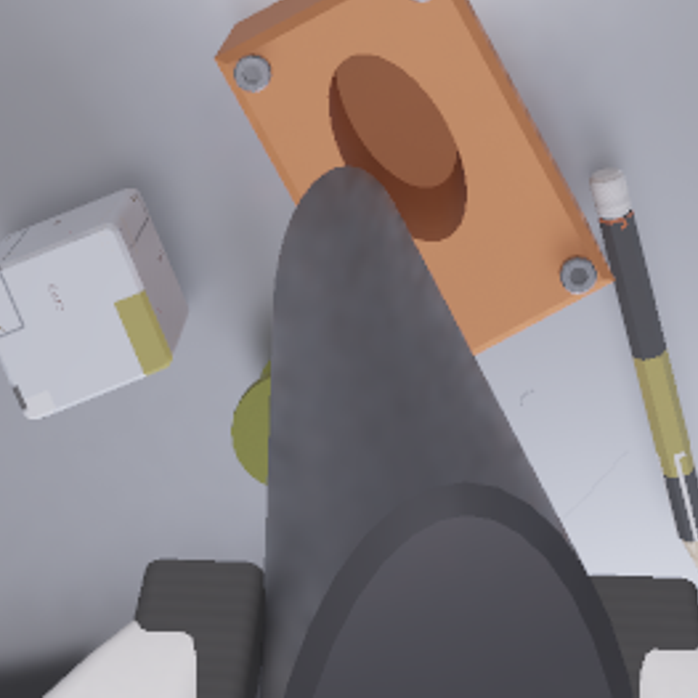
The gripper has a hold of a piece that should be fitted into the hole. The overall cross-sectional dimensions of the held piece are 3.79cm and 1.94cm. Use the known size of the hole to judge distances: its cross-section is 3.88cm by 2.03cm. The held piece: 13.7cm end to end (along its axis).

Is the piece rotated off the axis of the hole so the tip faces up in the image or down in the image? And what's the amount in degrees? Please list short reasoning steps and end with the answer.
Tip at (343, 302)
50 mm back along its center line: (362, 400)
If it were straight, that would be at (330, 466)
The difference has a component of 63.5 px up in the image
At about 9.18 px/mm, that's 63.5 / 9.18 = 6.9 mm
Its tail end leans asin(6.9 / 50) = 8° that way, so its tip points down in the image
Answer: Down, 8 degrees
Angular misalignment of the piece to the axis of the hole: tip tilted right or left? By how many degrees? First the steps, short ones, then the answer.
Tip at (343, 302)
50 mm back along its center line: (362, 400)
If it were straight, that would be at (330, 466)
The difference has a component of 32.4 px right
At about 9.5 px/mm, that's 32.4 / 9.5 = 3.4 mm
Its tail end leans asin(3.4 / 50) = 4° that way, so its tip points left
Answer: Left, 4 degrees
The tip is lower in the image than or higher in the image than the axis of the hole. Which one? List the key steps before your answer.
Tip at (343, 302), hole at (397, 148)
Gap along the axis ≈ 69.1 mm
Pushed straight in, it lands at (353, 172)
Its miss has a component of 24.1 px down in the image
Scale that way ≈ 5.31 px/mm
Offset = 24.1 / 5.31 = 4.5 mm
Answer: Lower
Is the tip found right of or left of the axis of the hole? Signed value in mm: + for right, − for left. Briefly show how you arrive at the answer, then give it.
Tip at (343, 302), hole at (397, 148)
Gap along the axis ≈ 69.1 mm
Pushed straight in, it lands at (353, 172)
Its miss has a component of 44.2 px left
Scale that way ≈ 5.41 px/mm
Offset = 44.2 / 5.41 = 8.2 mm
Answer: -8.2
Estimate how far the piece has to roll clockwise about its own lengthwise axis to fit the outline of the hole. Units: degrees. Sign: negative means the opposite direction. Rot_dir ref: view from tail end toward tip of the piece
-30
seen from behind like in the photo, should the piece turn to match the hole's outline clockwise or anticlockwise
anticlockwise
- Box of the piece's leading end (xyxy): [282, 175, 404, 430]
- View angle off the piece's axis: 12 degrees
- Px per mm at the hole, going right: 5.4
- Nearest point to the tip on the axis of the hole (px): (402, 269)
